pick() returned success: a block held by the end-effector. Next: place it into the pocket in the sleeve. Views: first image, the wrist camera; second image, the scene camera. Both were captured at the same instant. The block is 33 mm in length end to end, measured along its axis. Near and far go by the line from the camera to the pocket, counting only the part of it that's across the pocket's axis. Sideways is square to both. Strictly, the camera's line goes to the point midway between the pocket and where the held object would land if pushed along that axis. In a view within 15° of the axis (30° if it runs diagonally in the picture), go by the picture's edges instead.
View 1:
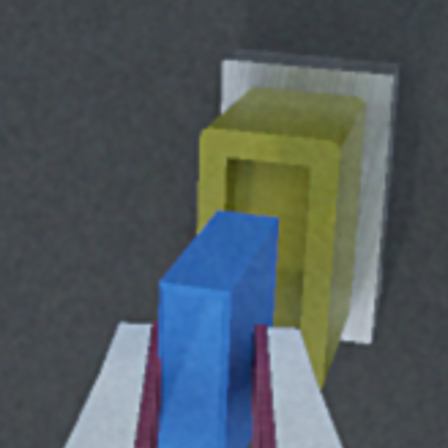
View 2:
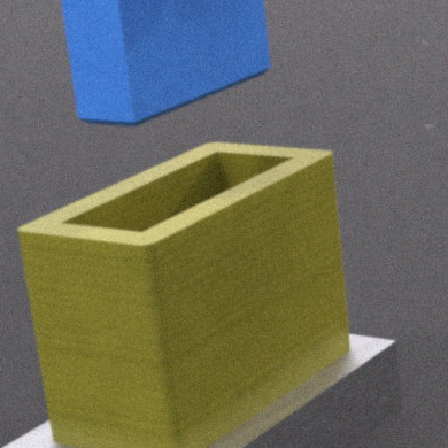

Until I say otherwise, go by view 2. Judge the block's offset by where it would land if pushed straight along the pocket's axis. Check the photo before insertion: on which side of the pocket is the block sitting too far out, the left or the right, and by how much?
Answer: The right, 1.3 mm
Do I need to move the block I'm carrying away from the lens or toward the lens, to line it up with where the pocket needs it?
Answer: I need to move it toward the lens.
